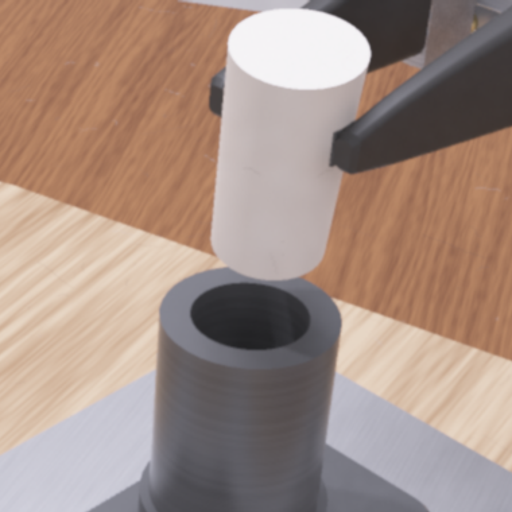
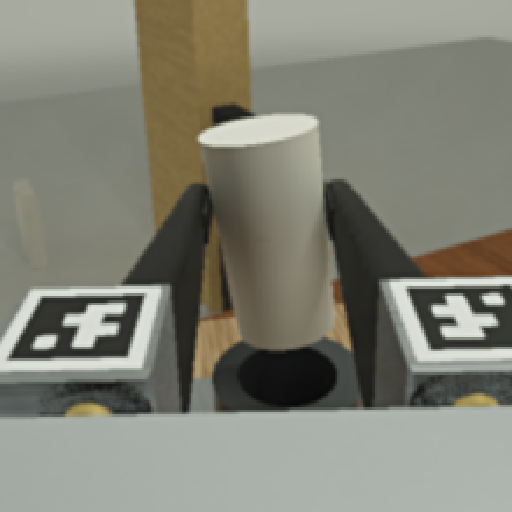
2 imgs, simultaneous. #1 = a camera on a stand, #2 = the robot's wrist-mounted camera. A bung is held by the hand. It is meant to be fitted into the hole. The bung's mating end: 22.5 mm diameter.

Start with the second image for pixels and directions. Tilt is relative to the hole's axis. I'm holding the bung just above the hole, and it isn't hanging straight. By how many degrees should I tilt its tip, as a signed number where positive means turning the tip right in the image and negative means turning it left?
-7°
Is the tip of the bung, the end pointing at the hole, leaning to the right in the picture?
Yes
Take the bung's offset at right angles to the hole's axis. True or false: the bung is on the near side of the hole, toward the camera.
True
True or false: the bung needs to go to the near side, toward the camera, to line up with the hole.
False
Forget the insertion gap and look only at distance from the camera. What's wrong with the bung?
Too close to the camera.
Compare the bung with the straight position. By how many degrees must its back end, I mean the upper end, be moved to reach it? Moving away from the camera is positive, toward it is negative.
-5°
